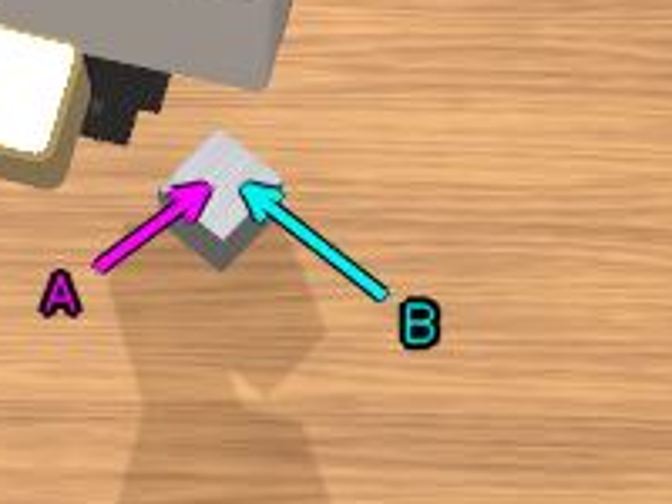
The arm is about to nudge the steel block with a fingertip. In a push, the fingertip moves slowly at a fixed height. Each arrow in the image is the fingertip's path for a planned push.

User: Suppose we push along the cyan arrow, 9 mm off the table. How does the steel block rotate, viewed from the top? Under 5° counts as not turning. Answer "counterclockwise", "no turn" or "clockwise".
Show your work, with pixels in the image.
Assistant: The push goes from (381, 294) to (247, 189).
In the image, it goes mostly left.
The center of mass is at (220, 201).
The push's line passes above the center of mass.
Pushing left, above the center of mass, turns it counterclockwise.
Answer: counterclockwise
